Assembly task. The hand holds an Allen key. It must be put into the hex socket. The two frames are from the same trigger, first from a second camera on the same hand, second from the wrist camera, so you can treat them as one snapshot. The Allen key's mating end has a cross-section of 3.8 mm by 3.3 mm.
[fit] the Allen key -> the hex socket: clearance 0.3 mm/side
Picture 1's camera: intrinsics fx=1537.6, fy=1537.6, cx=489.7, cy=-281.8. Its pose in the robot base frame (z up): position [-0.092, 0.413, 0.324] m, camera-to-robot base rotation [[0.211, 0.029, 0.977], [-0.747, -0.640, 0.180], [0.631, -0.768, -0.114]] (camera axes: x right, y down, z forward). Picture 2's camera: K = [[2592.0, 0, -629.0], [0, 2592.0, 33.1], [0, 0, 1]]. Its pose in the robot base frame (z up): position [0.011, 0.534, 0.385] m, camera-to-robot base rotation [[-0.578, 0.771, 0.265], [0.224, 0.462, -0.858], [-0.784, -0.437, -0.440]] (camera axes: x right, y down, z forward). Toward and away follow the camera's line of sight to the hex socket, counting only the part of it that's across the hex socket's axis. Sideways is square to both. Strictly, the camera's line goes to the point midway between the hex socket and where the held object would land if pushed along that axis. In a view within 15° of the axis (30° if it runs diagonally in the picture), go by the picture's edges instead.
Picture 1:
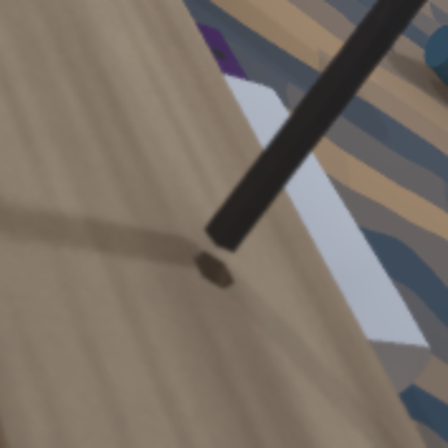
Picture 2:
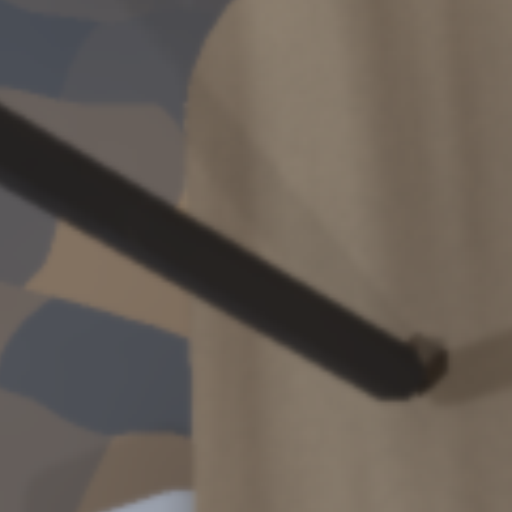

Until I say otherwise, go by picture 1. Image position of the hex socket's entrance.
[213, 269]
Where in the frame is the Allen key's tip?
[220, 238]
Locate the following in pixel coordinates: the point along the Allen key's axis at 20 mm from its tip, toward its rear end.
[359, 55]
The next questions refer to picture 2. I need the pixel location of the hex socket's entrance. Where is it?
[419, 364]
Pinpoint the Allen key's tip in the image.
[401, 377]
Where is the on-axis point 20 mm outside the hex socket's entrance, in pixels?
[204, 229]
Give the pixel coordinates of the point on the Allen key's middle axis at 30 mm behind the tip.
[71, 185]
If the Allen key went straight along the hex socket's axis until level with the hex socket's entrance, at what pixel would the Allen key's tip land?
[420, 389]
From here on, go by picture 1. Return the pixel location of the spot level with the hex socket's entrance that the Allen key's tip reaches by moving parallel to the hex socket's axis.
[206, 254]
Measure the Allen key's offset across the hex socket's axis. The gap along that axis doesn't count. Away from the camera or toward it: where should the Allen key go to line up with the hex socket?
Toward it
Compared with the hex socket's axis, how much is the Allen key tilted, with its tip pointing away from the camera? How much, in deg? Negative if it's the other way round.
-1
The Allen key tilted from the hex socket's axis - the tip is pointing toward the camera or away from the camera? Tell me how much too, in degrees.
Toward, 1 degree
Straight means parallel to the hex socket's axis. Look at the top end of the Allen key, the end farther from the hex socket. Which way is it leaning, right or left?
Left
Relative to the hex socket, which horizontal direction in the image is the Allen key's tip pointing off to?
Right
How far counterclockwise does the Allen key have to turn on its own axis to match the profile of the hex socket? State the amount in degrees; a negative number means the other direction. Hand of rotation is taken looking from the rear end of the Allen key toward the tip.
-14
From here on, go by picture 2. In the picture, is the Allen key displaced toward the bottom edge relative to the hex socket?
Yes
